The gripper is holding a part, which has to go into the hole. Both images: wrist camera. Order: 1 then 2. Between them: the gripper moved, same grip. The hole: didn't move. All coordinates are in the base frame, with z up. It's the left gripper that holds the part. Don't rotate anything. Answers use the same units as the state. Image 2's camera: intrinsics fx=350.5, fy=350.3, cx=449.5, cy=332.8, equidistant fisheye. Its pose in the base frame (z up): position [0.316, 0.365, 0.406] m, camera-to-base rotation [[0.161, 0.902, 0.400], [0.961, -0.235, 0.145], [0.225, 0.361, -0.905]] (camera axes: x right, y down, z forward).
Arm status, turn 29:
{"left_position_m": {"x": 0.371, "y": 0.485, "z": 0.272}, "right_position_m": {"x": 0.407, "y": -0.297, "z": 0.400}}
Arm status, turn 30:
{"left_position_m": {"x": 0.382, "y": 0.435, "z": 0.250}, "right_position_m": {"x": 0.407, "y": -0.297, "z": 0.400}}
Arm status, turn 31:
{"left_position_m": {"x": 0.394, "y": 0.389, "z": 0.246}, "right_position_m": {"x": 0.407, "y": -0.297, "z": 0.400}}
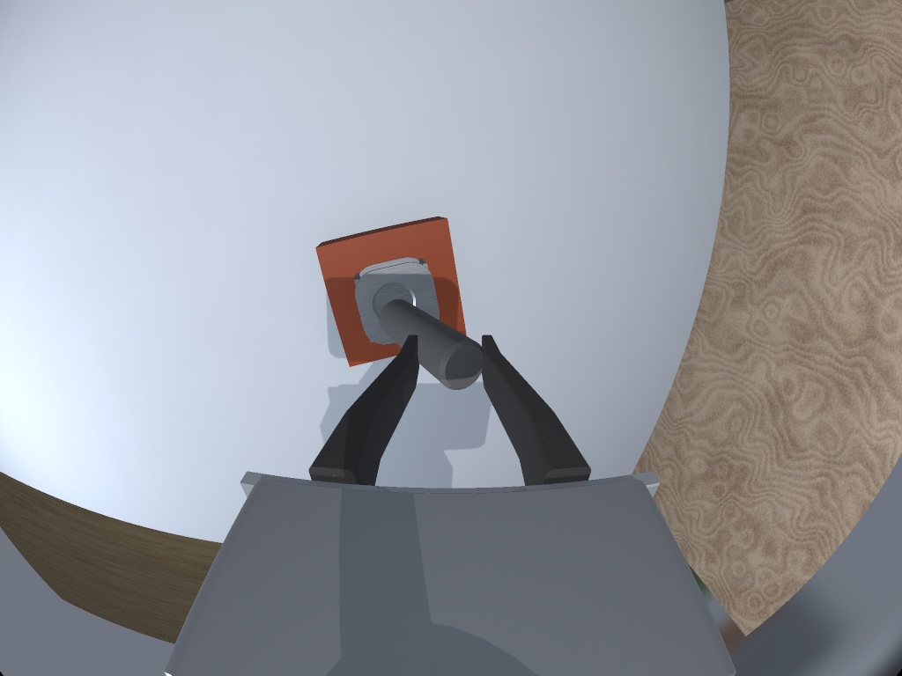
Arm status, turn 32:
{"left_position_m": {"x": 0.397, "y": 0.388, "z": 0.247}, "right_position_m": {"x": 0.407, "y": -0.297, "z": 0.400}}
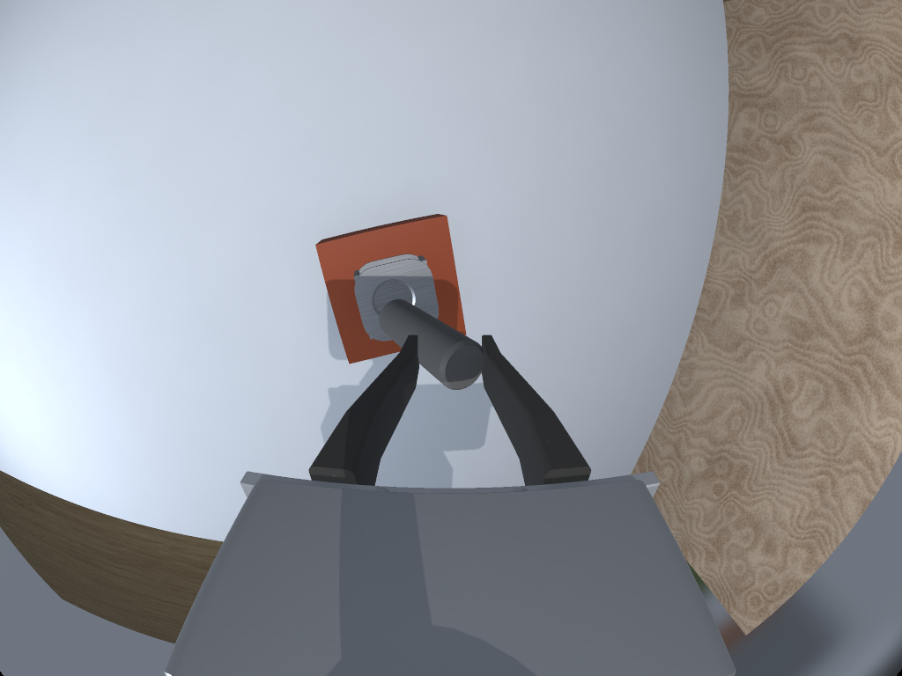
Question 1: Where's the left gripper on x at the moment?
0.397 m
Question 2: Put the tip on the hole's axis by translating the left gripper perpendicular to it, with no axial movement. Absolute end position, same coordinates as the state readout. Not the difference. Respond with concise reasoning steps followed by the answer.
Now at {"x": 0.397, "y": 0.388, "z": 0.247}
Move by {"x": -0.008, "y": 0.001, "z": 0.000}
x: 0.397 - 0.008 = 0.389
y: 0.388 + 0.001 = 0.389
z: 0.247 + 0.000 = 0.247
Answer: {"x": 0.389, "y": 0.389, "z": 0.247}
